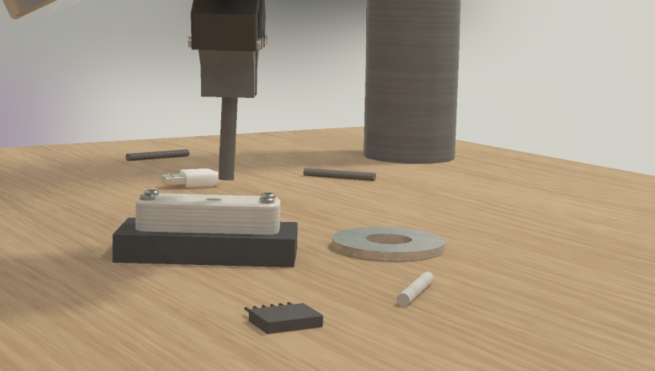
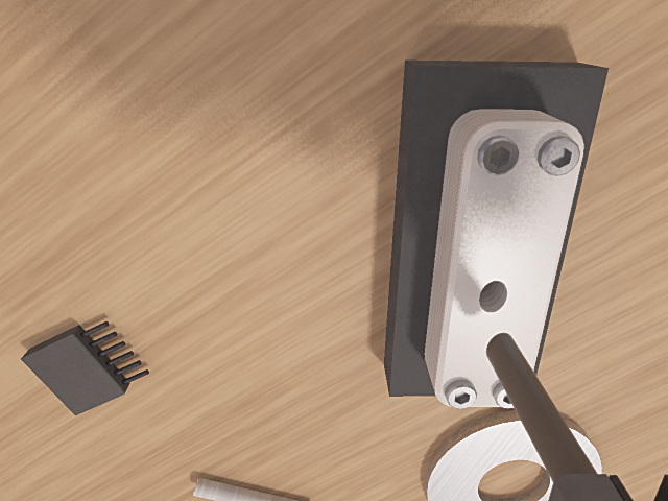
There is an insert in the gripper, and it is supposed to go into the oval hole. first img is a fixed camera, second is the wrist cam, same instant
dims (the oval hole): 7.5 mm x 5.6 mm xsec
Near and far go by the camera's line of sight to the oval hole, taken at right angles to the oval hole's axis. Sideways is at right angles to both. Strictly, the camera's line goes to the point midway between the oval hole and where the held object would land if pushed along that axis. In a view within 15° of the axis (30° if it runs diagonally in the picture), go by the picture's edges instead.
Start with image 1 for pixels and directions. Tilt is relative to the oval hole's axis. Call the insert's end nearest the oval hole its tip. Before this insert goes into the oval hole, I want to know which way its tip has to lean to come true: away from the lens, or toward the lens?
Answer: Away from the lens
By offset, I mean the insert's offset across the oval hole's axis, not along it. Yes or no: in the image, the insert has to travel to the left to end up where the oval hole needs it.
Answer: Yes
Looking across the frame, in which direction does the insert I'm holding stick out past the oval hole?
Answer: To the right.
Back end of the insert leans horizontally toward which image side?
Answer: Right
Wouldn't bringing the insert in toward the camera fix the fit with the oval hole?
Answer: No
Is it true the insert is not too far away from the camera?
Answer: Yes
